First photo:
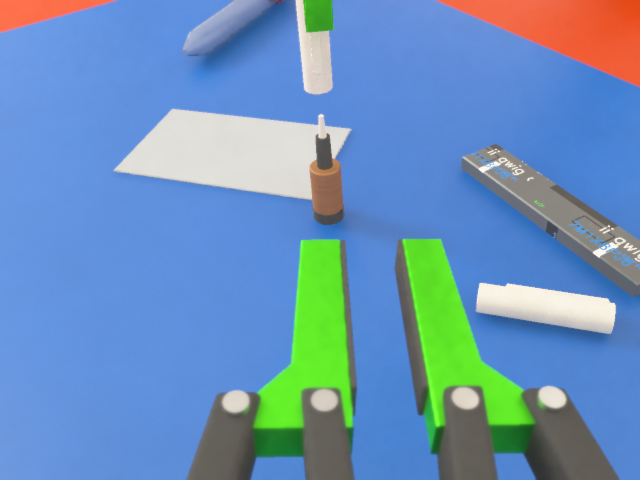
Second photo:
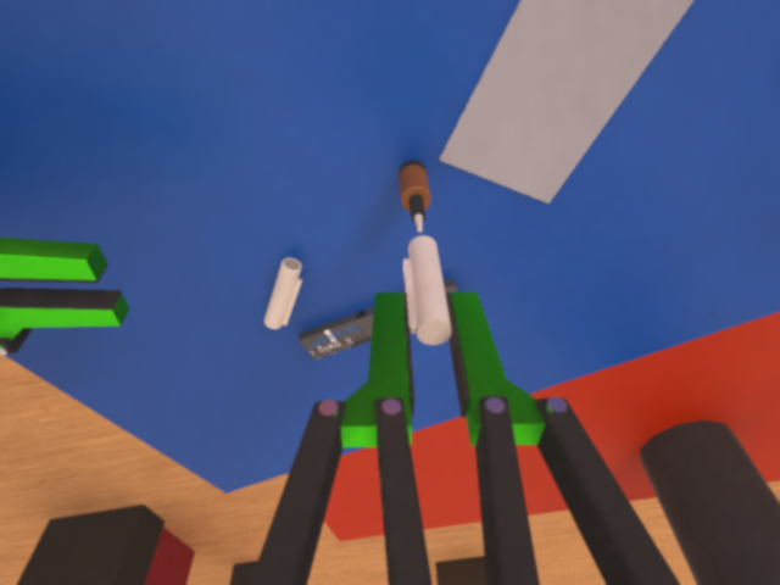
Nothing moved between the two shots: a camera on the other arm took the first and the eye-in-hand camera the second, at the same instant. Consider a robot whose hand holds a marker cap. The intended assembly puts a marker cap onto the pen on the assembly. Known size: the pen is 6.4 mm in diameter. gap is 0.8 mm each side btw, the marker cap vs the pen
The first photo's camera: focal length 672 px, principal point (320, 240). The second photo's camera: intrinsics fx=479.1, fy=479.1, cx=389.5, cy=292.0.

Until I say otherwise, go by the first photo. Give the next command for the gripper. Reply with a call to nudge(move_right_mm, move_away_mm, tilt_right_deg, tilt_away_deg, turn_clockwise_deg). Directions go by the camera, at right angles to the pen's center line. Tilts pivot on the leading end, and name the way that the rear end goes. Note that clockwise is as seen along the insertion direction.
nudge(0.1, 0.0, 0, 0, 0)
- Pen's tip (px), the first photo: (320, 115)
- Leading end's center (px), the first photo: (318, 88)
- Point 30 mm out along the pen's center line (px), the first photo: (314, 40)
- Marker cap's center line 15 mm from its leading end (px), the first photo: (315, 49)
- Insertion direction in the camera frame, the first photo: [0.07, 0.76, 0.65]
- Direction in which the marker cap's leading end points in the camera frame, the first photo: [0.07, 0.76, 0.65]
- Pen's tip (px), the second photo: (420, 229)
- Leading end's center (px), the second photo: (422, 247)
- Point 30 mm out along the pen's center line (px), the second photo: (426, 278)
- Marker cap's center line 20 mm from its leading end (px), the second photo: (427, 281)
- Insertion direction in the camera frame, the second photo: [-0.03, -0.65, 0.76]
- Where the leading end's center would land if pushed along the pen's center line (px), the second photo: (420, 229)
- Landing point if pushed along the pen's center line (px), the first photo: (320, 115)
